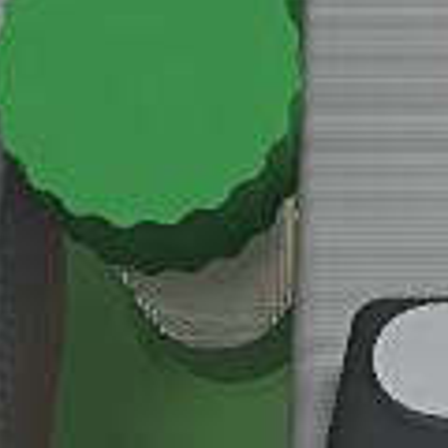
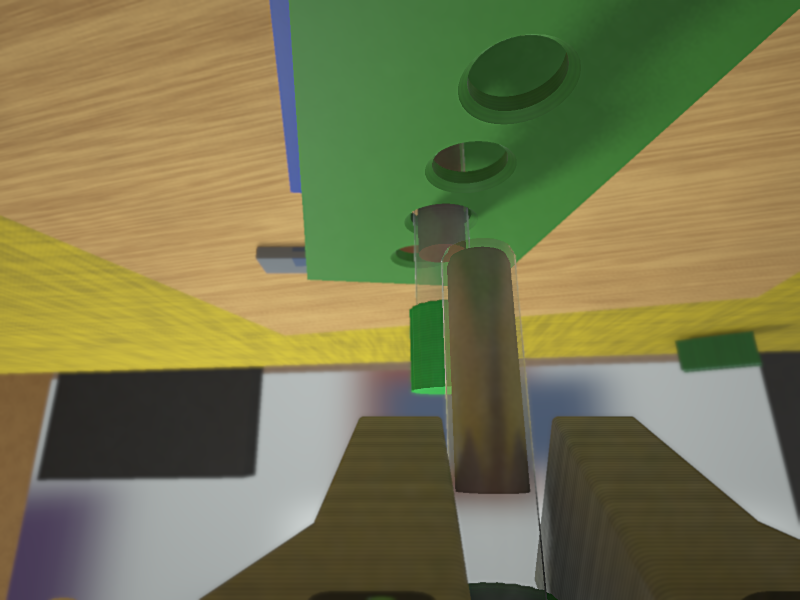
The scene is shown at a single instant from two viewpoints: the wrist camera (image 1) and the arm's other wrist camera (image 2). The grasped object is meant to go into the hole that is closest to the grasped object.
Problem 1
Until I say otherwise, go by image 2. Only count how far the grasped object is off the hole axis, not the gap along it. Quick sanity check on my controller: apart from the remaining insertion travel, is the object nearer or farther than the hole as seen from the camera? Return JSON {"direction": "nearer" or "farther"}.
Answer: {"direction": "nearer"}

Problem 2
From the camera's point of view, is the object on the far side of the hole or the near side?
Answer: The near side

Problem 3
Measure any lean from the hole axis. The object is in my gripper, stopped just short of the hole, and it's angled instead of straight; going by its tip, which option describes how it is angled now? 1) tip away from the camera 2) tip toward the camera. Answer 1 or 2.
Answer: 1
